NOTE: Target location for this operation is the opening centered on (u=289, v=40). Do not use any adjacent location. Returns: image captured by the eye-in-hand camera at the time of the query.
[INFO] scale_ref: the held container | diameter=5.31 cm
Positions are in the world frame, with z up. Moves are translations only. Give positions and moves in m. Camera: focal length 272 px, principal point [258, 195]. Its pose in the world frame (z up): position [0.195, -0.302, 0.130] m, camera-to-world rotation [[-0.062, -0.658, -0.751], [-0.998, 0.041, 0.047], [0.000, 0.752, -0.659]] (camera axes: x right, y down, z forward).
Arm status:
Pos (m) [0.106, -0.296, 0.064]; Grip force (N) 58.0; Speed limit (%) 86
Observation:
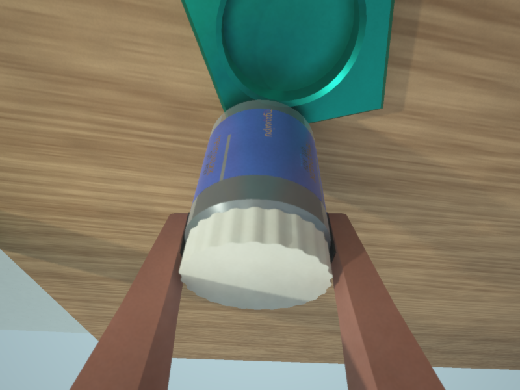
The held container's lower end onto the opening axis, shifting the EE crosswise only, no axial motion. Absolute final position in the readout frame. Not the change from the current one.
[0.154, -0.310, 0.064]
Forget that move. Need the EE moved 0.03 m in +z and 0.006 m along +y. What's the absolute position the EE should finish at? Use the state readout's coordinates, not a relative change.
[0.106, -0.290, 0.094]
